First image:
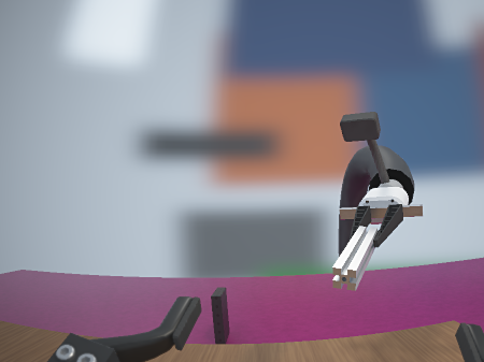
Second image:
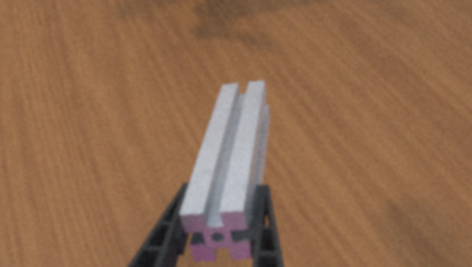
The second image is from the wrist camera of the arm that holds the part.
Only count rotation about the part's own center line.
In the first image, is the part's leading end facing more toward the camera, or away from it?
toward

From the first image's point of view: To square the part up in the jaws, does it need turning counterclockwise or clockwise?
counterclockwise
